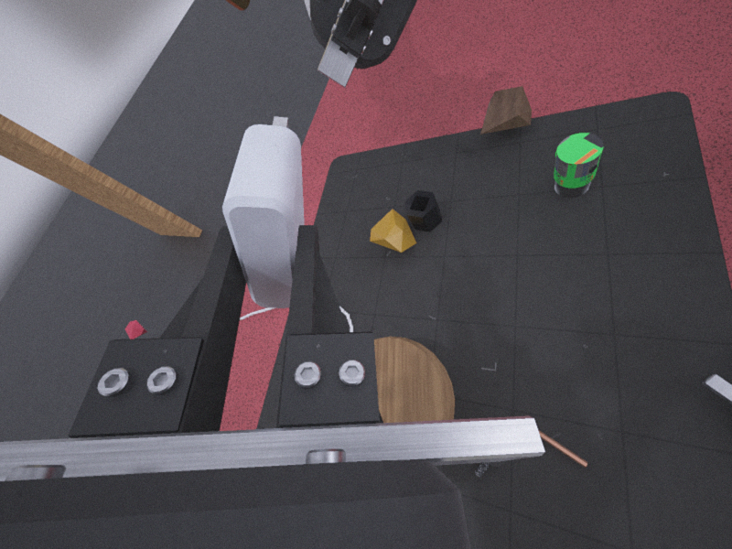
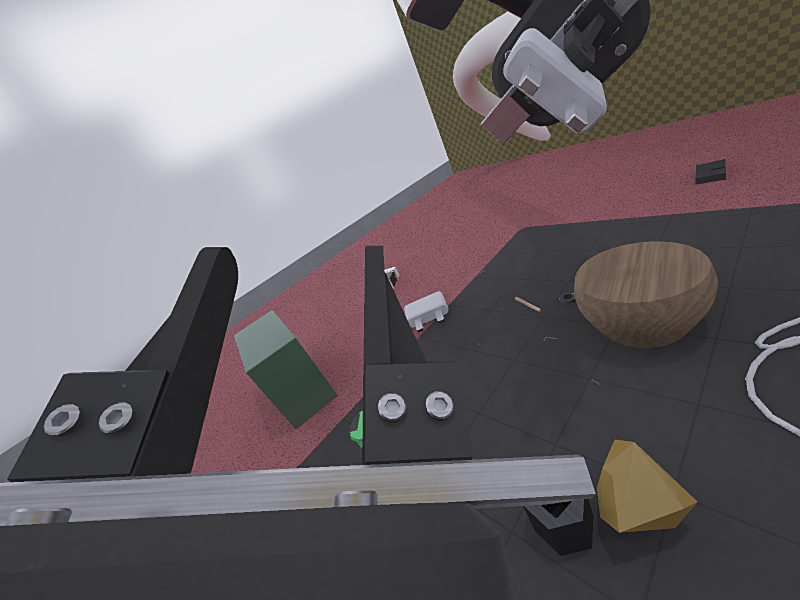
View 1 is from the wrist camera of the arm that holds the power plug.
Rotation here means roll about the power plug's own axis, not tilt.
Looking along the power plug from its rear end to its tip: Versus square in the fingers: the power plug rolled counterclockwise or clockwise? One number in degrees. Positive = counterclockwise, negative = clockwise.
-5
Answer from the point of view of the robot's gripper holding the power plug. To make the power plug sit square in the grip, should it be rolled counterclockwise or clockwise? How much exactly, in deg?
5 degrees counterclockwise
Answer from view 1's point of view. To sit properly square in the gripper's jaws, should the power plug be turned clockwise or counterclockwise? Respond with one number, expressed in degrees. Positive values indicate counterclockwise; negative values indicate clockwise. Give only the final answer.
5
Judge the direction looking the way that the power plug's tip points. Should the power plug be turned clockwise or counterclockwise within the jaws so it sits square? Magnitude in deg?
5 degrees counterclockwise
